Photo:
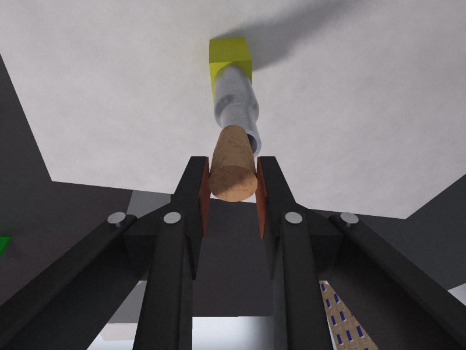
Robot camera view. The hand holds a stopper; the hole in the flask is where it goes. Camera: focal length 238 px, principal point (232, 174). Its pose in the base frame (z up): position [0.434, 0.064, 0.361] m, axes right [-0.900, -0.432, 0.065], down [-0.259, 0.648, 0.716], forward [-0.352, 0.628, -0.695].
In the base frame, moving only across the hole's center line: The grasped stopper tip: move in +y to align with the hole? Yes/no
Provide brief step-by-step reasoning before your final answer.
Move right ≈ 4.5 mm, along [-0.84, -0.55, -0.01]
Move away from the camera ≈ 20.3 mm, along [-0.54, 0.83, 0.13]
y: 4.5 × -0.55 + 20.3 × 0.83 = 14.4 mm
Answer: yes
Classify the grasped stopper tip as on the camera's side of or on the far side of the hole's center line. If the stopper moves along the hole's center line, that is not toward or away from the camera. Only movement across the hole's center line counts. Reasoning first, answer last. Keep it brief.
Leading end at (233, 137), hole at (242, 146)
Gap along the axis ≈ 21.3 mm
Pushed straight in, it lands at (231, 120)
Its miss has a component of 27.8 px towards the camera
Scale that way ≈ 1.37 px/mm
Offset = 27.8 / 1.37 = 20.3 mm
Answer: camera's side
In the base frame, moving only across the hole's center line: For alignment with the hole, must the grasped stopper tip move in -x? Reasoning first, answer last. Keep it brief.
Move right ≈ 4.5 mm, along [-0.84, -0.55, -0.01]
Move away from the camera ≈ 20.3 mm, along [-0.54, 0.83, 0.13]
x: 4.5 × -0.84 + 20.3 × -0.54 = -14.7 mm
Answer: yes
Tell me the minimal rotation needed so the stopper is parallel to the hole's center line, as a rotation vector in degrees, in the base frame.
[3, -3, 0]
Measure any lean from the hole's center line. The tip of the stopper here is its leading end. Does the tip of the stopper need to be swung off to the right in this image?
No.
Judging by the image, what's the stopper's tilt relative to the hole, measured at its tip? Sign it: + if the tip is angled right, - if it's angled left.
4°
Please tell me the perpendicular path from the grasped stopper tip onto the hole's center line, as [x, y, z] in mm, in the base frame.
[-14.8, 14.4, 2.5]
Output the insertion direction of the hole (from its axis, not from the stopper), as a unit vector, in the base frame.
[-0.06, 0.11, -0.99]
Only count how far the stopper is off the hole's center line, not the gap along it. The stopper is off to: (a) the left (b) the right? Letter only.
a
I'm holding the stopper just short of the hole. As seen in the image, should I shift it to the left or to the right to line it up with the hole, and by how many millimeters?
To the right, 4.5 mm
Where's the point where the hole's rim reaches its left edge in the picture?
(227, 148)
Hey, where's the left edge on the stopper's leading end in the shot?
(219, 138)
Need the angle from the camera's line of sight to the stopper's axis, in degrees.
32°
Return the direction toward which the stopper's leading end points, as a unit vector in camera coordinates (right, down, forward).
[0.01, -0.65, 0.76]
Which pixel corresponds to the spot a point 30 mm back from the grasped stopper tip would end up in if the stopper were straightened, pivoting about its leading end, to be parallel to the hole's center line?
(237, 170)
